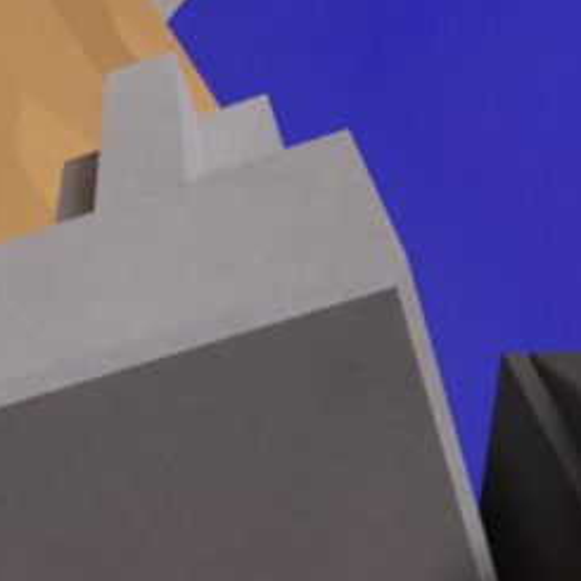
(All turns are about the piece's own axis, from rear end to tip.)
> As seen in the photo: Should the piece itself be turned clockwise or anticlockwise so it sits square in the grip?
clockwise
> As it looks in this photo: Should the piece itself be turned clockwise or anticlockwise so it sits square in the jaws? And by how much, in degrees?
clockwise, 19°
